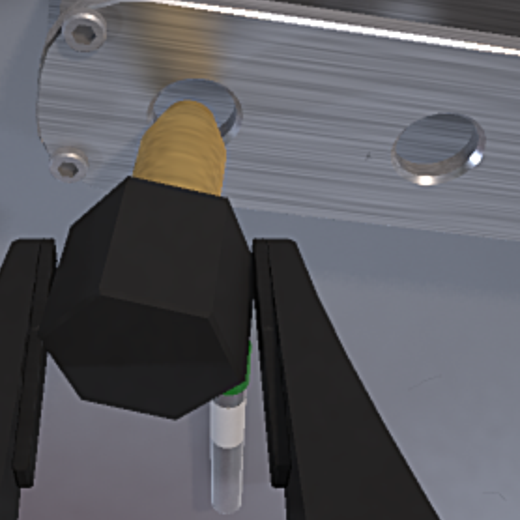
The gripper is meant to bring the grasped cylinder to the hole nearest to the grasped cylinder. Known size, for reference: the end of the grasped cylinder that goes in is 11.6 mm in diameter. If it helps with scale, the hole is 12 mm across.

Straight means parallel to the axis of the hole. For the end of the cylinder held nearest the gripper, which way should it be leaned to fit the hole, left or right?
right

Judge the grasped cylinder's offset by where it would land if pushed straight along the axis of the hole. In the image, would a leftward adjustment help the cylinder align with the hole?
No

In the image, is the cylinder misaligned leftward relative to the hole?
Yes

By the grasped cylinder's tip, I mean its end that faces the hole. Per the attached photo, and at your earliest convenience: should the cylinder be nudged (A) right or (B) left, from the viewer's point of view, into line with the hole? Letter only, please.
A

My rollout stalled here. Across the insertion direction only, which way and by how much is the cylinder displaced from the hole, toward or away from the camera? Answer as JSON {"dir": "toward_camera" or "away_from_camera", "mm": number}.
{"dir": "toward_camera", "mm": 1.7}

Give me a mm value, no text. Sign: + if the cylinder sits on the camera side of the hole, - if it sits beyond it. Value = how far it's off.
1.7

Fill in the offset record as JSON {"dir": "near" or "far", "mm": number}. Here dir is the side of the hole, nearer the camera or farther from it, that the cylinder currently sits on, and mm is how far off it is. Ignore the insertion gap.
{"dir": "near", "mm": 1.7}
